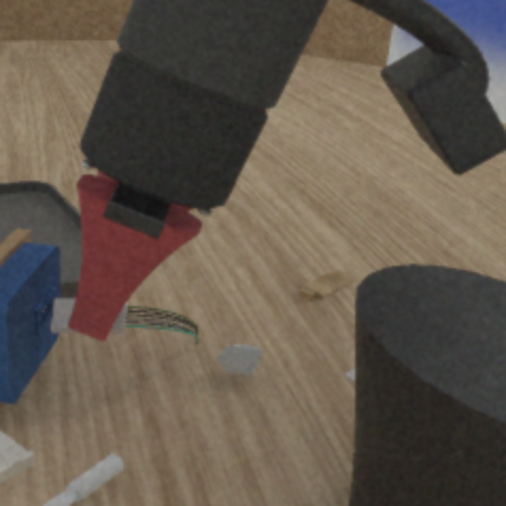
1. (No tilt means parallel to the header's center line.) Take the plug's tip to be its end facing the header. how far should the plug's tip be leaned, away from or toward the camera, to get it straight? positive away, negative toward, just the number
+6°

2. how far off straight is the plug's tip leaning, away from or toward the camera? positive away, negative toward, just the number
-6°

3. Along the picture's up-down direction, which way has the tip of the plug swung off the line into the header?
Downward

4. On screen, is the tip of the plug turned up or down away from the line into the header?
down

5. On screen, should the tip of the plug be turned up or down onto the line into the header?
up

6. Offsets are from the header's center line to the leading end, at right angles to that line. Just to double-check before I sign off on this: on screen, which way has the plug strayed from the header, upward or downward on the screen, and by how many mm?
Downward, 2 mm
